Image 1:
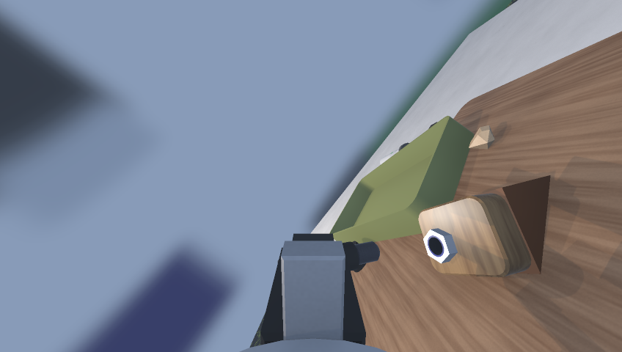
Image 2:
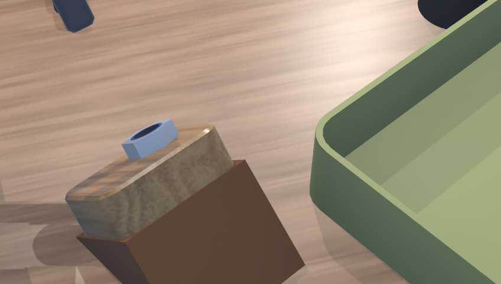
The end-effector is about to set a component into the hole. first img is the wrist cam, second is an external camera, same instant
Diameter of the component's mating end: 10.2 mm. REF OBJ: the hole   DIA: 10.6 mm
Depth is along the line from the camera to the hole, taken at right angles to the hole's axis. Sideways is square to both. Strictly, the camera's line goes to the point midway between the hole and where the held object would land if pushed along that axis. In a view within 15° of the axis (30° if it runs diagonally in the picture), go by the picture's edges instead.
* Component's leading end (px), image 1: (376, 250)
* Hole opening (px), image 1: (435, 246)
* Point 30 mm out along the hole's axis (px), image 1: (393, 254)
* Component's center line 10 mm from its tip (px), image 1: (359, 253)
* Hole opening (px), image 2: (146, 131)
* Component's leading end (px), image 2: (83, 28)
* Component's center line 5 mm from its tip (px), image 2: (76, 15)
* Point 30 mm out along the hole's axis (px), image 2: (106, 56)
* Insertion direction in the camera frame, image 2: [0.44, 0.87, 0.23]
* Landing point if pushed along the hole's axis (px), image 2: (141, 136)
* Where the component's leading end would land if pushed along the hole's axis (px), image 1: (438, 238)
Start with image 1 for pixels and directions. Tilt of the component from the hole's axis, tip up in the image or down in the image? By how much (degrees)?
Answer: 1° up
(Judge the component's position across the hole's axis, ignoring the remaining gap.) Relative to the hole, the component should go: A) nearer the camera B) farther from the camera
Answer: B
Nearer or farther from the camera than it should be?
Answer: nearer
